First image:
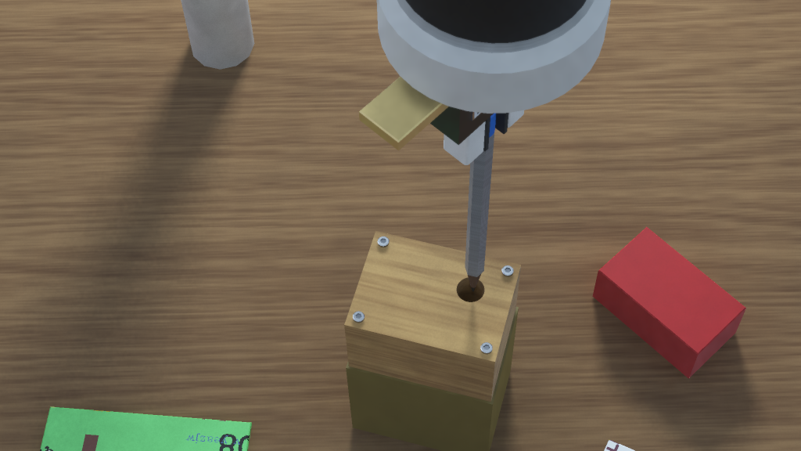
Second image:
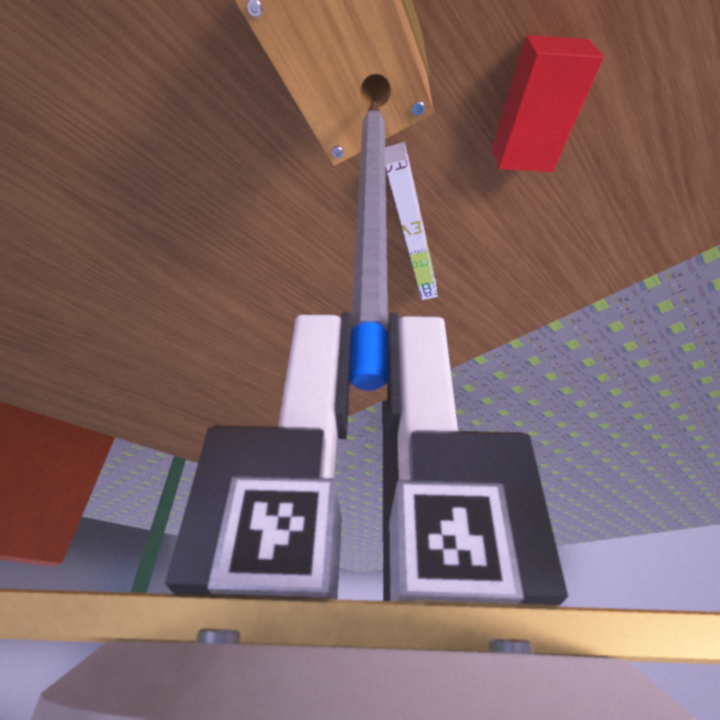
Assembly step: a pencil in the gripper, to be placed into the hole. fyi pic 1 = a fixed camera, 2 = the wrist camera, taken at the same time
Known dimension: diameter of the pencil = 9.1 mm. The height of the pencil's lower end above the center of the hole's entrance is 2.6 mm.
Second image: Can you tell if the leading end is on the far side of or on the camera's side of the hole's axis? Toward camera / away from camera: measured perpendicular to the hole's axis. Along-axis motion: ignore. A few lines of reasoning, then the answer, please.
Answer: The second image: leading end at x=373, y=99, hole at x=375, y=91
The first image: leading end at x=473, y=290, hole at x=470, y=289
Let g be the gap along the axis, d the offset away from the second image's camera, and s the offset to the right in the second image
s ≈ -0.7 mm
In the second image it looks 2.9 mm out along the axis: 0.35 g + 0.94 d = 2.9
In the first image it looks -0.4 mm out along the axis: 0.47 g - 0.55 d + 0.69 s = -0.4
Solving: g = 2.6 mm, d = 2.1 mm
Answer: Far side
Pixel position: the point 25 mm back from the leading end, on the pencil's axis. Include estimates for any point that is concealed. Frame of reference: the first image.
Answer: x=474, y=265
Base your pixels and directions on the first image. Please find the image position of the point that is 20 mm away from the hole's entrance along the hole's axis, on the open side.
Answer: x=471, y=269
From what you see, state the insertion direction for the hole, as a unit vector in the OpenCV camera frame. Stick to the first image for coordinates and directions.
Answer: [0.02, 0.51, 0.86]
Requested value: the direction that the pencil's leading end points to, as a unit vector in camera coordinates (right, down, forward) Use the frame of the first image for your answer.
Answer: [0.02, 0.51, 0.86]
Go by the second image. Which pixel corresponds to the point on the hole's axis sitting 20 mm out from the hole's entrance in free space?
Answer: x=375, y=111
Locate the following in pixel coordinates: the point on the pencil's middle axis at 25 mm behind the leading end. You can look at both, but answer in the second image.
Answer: x=373, y=125
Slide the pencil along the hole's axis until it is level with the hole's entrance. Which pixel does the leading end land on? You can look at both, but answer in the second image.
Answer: x=373, y=96
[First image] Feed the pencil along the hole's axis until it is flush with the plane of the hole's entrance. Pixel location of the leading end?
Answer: x=472, y=293
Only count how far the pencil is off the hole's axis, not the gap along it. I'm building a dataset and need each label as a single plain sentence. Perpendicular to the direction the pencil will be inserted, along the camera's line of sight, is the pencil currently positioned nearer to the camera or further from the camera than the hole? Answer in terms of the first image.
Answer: It is positioned nearer to the camera.
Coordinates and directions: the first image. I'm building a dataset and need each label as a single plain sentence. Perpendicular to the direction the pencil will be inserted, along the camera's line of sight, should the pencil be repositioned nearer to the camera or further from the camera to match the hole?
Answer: It should be repositioned further from the camera.
